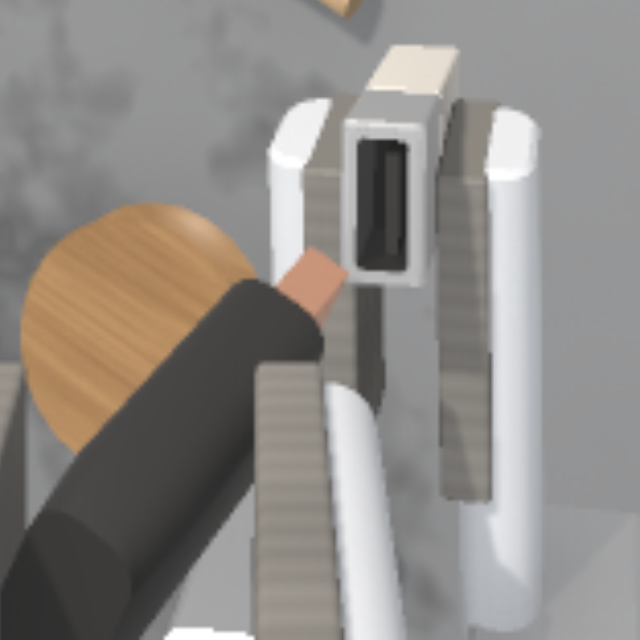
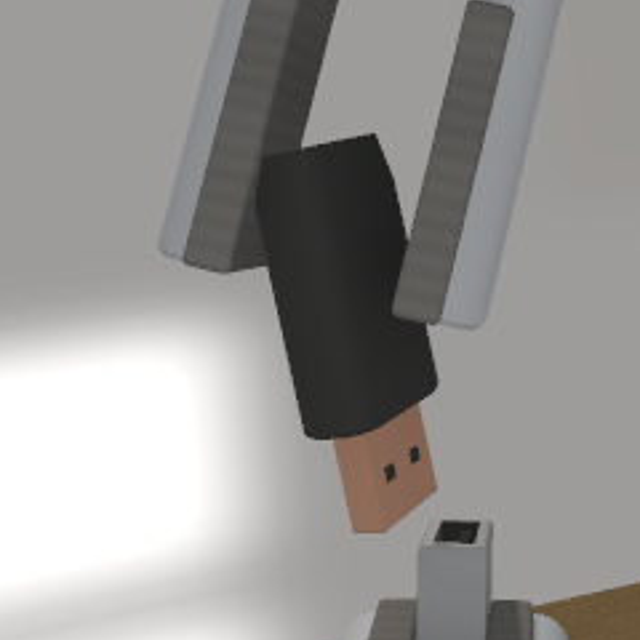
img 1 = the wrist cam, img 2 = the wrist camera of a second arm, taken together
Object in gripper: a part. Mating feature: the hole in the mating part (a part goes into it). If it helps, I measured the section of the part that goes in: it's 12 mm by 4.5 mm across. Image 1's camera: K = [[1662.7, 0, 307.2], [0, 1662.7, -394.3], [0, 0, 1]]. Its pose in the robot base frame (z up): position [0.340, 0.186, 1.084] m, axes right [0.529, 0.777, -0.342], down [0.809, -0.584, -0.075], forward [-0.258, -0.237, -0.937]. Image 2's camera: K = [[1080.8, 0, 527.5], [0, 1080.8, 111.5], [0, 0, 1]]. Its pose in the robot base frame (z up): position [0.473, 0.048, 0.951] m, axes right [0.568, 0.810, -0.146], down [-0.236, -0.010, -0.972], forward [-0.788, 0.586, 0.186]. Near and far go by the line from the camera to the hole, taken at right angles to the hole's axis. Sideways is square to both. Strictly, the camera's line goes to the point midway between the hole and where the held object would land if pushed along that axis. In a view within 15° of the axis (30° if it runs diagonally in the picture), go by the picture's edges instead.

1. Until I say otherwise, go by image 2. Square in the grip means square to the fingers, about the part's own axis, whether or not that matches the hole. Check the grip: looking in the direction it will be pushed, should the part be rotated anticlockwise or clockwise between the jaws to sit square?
It should be rotated anticlockwise between the jaws.
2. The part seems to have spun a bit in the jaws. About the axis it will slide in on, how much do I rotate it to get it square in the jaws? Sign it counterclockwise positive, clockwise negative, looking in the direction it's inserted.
24°
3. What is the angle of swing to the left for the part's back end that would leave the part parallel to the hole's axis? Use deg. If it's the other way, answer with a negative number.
-14
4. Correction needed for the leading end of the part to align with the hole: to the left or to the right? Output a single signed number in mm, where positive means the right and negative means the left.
7.4
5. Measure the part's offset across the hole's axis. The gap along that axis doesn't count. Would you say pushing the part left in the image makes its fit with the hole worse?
Yes
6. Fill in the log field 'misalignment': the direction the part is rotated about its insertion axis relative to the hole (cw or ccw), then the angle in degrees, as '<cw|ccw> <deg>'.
cw 27
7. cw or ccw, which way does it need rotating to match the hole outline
ccw
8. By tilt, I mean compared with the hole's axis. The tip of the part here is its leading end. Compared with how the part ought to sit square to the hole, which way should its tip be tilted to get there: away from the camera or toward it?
Toward it
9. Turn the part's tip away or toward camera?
toward
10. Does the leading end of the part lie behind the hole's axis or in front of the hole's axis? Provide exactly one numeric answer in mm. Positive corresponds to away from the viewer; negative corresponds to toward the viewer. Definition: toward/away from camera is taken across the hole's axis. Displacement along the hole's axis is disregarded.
-8.1
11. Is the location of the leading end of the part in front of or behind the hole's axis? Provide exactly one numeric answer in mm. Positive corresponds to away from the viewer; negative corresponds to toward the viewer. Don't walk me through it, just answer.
-8.1
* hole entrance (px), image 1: x=382, y=205
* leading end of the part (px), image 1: x=306, y=306
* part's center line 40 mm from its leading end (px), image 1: x=84, y=577
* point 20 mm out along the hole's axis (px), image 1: x=348, y=277
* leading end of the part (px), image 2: x=397, y=511
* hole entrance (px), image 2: x=457, y=531
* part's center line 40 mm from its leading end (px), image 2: x=324, y=179
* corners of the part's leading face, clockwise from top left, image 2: x=352, y=534, x=408, y=491, x=439, y=489, x=384, y=534
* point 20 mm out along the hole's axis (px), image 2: x=461, y=367
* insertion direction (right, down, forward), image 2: [-0.02, 0.99, -0.16]
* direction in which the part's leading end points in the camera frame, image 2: [0.21, 0.98, 0.00]
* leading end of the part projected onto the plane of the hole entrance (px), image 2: x=396, y=547
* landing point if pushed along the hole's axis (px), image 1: x=314, y=291
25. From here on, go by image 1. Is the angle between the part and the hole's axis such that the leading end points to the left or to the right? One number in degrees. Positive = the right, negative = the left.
8
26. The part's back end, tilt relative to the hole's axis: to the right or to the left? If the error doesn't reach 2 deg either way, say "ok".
left
